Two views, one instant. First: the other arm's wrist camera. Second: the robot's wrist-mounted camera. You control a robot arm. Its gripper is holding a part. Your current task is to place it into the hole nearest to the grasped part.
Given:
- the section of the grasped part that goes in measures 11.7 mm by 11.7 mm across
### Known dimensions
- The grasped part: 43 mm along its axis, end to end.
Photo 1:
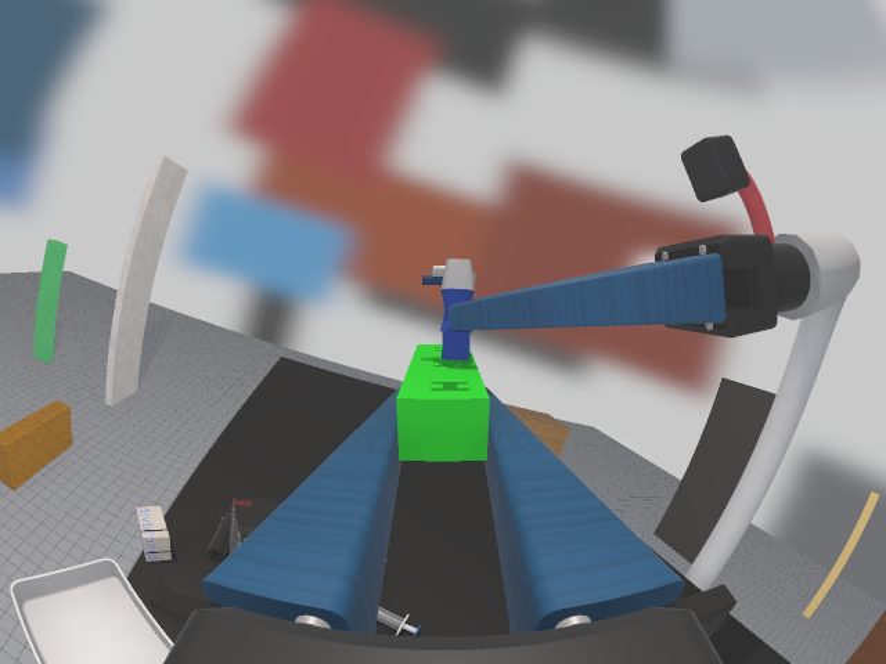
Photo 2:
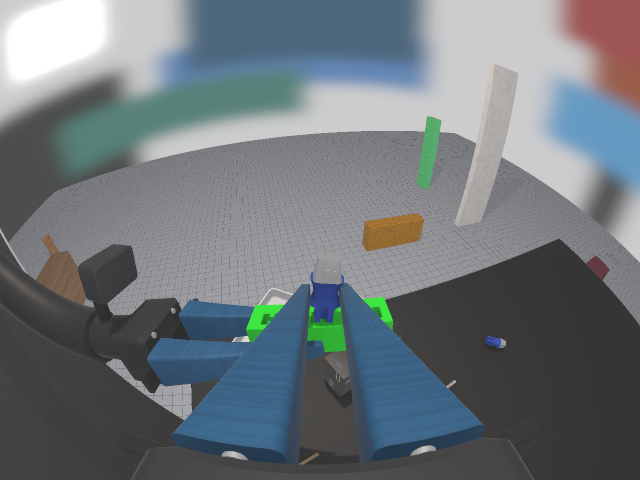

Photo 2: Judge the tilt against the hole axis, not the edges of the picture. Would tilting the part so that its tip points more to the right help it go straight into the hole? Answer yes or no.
yes
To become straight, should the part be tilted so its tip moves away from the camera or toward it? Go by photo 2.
It should be tilted so its tip moves toward the camera.
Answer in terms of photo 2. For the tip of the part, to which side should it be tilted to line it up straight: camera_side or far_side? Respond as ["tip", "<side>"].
["tip", "camera_side"]
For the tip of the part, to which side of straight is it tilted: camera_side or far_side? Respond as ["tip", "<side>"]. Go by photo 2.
["tip", "far_side"]
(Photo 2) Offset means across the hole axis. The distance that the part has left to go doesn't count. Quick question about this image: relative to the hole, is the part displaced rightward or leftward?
It's displaced rightward.
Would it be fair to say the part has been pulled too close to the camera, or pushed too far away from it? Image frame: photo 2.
pulled
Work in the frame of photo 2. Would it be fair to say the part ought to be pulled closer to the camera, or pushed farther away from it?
pushed
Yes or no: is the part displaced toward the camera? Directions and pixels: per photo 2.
Yes
